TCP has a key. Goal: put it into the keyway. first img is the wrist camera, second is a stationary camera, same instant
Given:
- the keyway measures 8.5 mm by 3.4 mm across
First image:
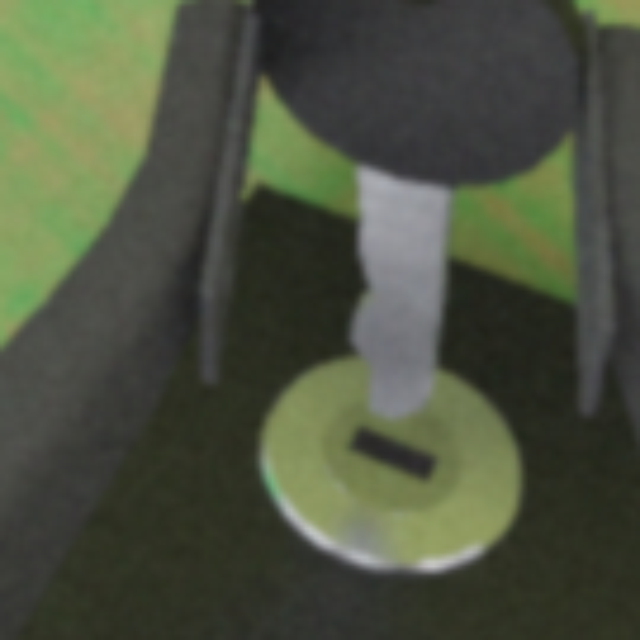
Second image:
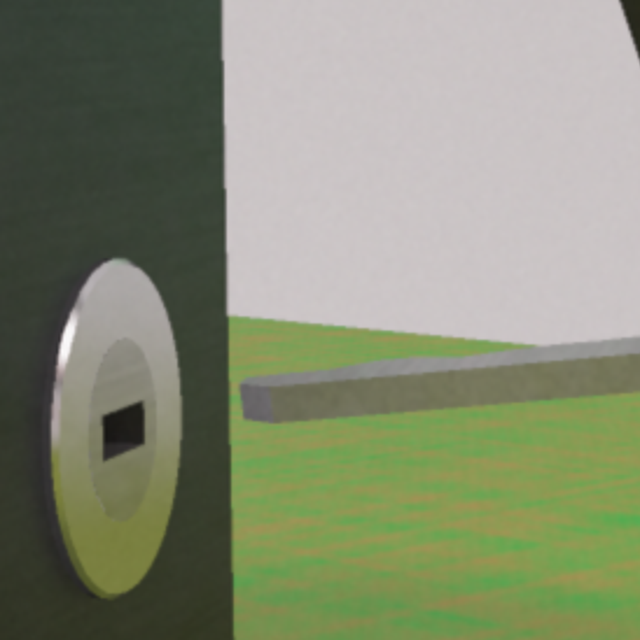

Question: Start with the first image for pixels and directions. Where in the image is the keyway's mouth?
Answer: (393,453)
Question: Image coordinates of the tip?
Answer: (386,403)
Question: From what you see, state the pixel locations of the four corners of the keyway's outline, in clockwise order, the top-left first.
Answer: (358,424), (439,458), (428,484), (345,449)
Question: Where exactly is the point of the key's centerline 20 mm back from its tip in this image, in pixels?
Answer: (398,262)
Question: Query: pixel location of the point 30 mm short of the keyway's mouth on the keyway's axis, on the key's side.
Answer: (445,233)
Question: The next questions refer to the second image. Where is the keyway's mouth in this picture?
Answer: (123,430)
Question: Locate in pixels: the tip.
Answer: (245,398)
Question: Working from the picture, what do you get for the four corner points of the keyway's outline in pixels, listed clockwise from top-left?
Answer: (101,415), (143,399), (144,444), (102,461)
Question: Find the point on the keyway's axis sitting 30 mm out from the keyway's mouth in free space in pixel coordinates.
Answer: (517,441)
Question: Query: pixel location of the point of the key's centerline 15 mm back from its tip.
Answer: (445,380)
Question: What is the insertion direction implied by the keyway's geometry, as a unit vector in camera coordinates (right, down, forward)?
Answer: [-0.92, -0.06, 0.39]
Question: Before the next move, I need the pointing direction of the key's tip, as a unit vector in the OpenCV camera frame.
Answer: [-0.94, 0.05, 0.35]
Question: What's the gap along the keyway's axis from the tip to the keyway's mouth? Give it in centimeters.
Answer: 0.93 cm
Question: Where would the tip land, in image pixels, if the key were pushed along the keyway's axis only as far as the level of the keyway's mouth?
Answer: (128,395)
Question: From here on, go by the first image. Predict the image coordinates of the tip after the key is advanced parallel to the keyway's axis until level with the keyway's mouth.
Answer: (371,466)
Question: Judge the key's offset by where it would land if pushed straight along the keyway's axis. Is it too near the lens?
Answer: Yes
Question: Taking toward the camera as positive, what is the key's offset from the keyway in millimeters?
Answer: 2.2 mm
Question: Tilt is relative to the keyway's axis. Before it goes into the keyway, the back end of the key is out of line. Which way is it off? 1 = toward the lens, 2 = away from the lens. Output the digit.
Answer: 1
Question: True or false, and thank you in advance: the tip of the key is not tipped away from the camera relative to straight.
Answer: False
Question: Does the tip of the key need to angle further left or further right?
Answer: Further left
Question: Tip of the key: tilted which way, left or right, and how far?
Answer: 5° to the right
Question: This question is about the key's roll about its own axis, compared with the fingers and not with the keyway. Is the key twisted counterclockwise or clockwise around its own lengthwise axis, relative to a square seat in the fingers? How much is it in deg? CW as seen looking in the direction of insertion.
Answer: 15 deg clockwise
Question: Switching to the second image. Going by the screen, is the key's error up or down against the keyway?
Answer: The error is up on the screen.
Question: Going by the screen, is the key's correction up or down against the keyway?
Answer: The correction is down on the screen.
